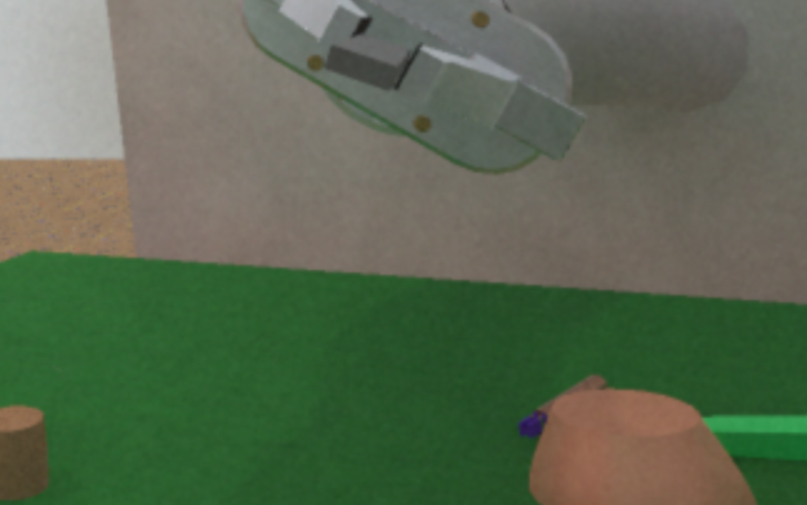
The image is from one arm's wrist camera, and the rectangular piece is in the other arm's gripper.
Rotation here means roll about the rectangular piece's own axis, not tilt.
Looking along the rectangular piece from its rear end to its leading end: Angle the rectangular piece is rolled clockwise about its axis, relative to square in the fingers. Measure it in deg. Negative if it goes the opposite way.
11
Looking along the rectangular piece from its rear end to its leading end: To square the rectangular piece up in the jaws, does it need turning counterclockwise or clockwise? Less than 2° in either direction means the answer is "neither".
counterclockwise
